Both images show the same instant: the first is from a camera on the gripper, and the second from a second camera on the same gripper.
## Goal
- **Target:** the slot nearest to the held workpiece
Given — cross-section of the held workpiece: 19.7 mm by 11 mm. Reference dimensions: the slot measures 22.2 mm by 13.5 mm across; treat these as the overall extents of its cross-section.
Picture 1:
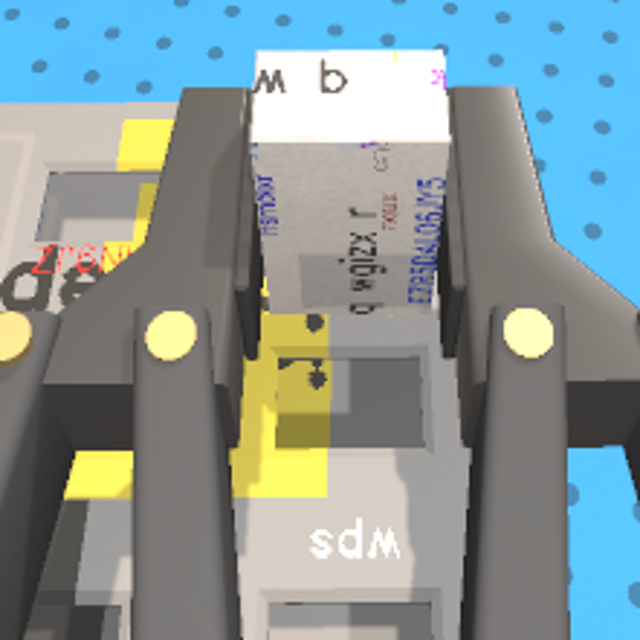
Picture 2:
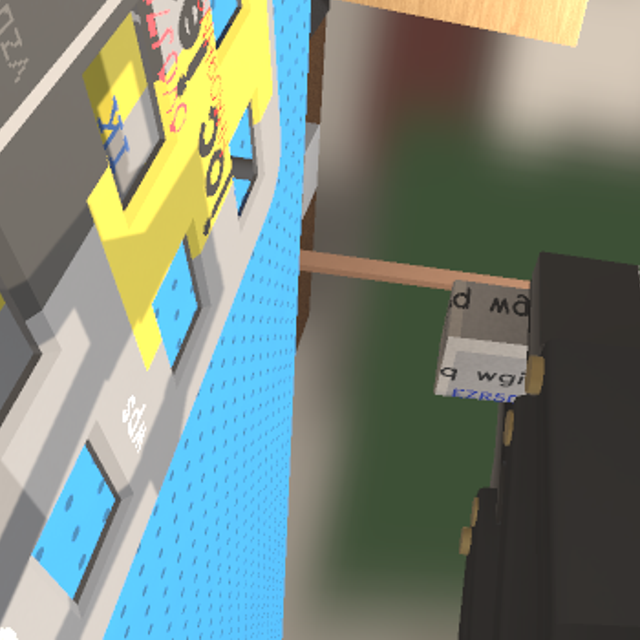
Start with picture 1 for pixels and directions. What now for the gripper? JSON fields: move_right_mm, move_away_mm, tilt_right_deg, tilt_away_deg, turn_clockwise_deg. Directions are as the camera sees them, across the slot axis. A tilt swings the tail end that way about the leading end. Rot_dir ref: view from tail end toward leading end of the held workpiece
{"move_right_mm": -0.2, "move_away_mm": 0.2, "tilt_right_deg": 0, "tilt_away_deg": 0, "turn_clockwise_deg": 0}
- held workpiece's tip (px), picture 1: (350, 272)
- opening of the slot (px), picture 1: (349, 399)
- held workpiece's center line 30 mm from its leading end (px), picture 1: (350, 142)
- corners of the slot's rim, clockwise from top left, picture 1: (278, 355), (420, 354), (424, 445), (274, 446)
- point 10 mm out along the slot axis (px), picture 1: (349, 373)
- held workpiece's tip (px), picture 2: (443, 338)
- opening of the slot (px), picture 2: (185, 305)
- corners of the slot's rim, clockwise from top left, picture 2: (191, 230), (207, 308), (179, 376), (157, 302)
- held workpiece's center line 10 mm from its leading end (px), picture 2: (500, 345)
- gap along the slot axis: 41.8 mm
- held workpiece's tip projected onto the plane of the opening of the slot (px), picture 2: (184, 307)
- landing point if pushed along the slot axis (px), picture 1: (350, 400)

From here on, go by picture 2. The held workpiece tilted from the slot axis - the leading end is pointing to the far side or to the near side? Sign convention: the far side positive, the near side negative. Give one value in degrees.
0
